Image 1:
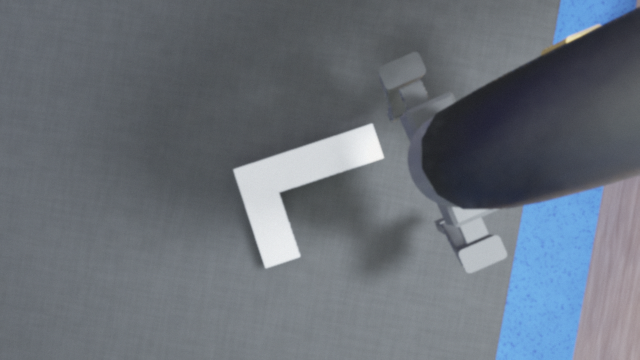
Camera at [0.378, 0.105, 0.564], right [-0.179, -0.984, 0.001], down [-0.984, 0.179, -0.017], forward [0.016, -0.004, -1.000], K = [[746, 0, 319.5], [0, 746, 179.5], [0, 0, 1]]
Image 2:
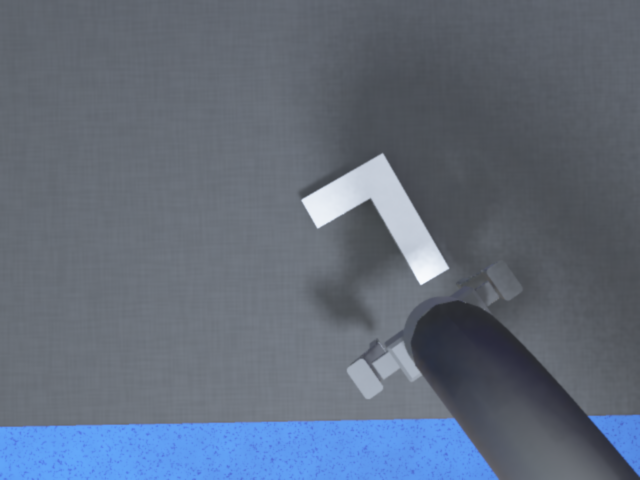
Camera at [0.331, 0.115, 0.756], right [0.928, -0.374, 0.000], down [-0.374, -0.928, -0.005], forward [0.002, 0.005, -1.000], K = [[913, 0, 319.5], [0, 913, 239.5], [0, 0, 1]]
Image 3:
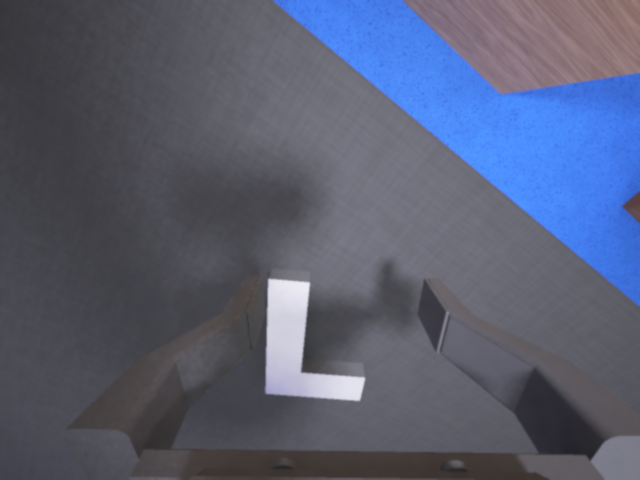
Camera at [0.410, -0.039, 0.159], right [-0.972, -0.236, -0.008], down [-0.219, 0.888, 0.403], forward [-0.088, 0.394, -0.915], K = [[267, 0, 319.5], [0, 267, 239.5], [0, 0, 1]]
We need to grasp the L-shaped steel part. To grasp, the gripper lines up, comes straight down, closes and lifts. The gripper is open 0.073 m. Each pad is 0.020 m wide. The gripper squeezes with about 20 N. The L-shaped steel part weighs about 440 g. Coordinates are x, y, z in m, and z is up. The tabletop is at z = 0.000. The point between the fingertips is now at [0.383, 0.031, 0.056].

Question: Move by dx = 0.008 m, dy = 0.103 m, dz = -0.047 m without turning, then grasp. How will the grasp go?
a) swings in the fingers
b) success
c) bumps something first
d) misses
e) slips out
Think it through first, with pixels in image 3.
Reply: Open fingertips: [246, 364] and [340, 365]
Their height above the table: 0.009 m
Way in: a finger hits the L-shaped steel part at [340, 375].
Answer: c

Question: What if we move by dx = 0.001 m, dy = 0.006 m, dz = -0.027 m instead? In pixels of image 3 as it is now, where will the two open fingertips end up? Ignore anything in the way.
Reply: [269, 275] and [397, 276]

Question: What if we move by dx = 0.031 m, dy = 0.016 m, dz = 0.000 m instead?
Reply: [194, 309] and [345, 311]

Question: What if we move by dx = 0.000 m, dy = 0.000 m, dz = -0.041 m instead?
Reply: [277, 255] and [397, 256]

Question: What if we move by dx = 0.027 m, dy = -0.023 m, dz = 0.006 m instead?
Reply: [204, 245] and [385, 247]

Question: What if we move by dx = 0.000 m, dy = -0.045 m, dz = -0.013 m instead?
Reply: [286, 196] and [450, 198]

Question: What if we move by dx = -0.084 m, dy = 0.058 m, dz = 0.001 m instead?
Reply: [392, 406] and [519, 408]
